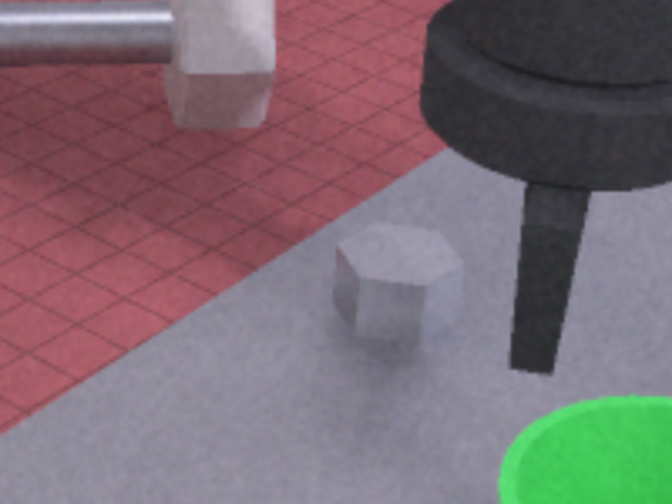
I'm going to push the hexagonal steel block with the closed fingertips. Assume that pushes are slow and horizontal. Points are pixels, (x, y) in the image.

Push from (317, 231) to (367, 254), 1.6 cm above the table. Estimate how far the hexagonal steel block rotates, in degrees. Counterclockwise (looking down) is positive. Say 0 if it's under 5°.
0
